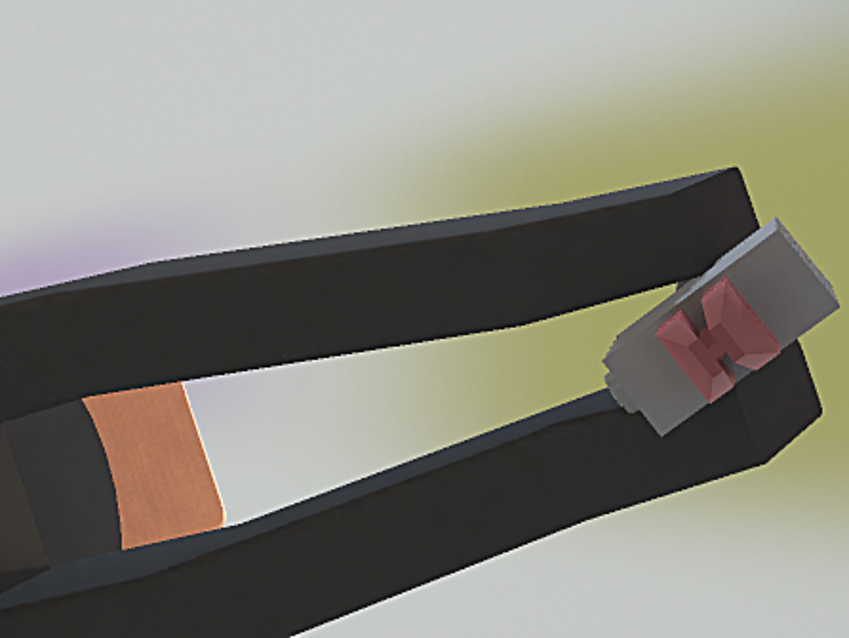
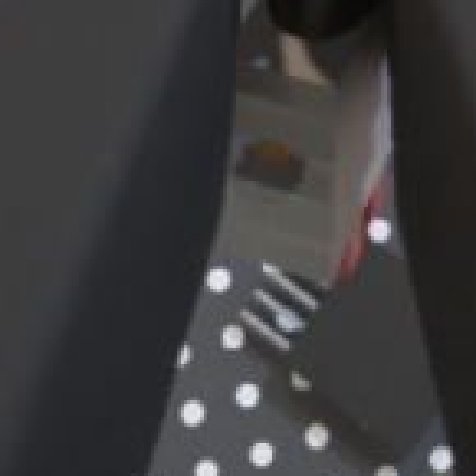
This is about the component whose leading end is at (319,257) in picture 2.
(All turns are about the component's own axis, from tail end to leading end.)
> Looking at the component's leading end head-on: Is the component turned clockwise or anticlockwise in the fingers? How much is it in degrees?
anticlockwise, 19°

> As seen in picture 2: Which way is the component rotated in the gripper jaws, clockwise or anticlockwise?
clockwise

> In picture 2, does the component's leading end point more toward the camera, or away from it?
away
